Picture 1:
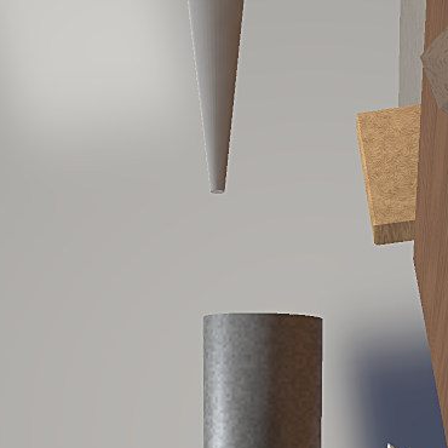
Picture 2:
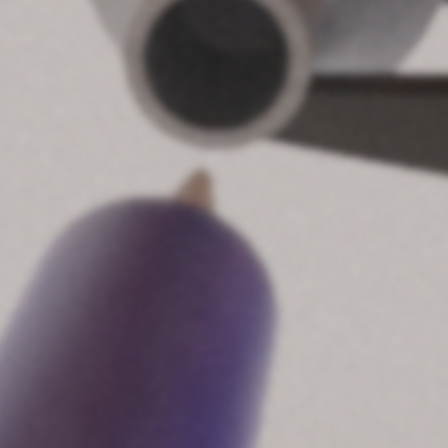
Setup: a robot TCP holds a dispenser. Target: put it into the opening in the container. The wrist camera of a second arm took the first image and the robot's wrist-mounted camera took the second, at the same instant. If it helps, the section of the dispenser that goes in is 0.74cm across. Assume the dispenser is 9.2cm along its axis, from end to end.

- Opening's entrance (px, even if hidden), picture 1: (263, 318)
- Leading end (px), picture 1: (217, 191)
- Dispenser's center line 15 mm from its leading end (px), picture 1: (216, 45)
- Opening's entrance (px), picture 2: (216, 59)
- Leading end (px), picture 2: (201, 178)
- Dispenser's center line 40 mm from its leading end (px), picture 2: (123, 400)
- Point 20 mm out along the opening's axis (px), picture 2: (188, 127)
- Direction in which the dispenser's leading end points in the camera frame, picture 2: [0.09, -0.27, 0.96]
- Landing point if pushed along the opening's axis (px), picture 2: (218, 130)
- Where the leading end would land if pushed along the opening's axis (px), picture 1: (217, 318)

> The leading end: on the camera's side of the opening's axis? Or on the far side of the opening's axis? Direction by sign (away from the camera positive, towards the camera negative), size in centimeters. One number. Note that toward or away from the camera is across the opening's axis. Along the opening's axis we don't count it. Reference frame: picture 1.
0.07

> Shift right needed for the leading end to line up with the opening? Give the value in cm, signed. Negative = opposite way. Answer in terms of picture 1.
0.49

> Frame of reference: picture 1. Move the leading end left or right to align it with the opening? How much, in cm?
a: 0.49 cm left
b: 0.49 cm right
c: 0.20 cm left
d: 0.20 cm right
b

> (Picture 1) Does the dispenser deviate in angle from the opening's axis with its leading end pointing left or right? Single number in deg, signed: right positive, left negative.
1
